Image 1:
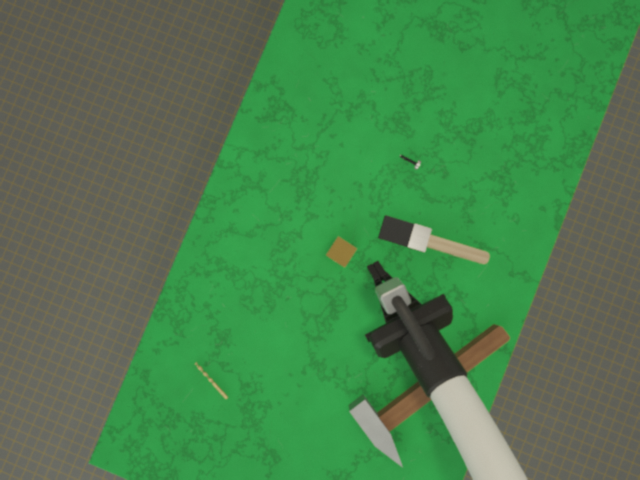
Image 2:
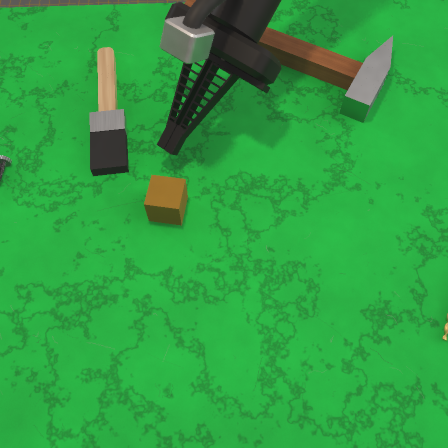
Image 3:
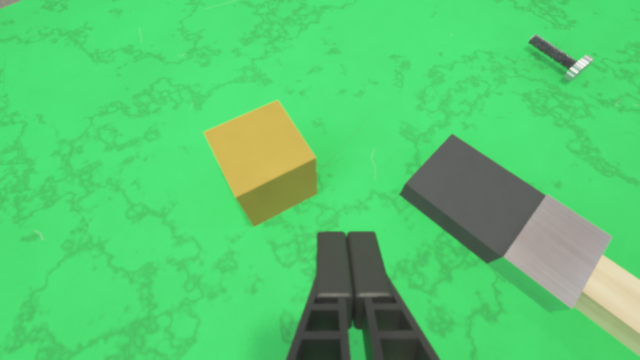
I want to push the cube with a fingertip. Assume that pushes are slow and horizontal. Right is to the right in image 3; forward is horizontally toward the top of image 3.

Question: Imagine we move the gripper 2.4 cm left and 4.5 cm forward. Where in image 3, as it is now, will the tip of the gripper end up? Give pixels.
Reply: (280, 134)

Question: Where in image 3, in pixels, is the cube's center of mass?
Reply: (265, 165)

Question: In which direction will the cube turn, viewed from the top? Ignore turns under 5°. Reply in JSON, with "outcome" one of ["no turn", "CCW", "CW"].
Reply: {"outcome": "CCW"}
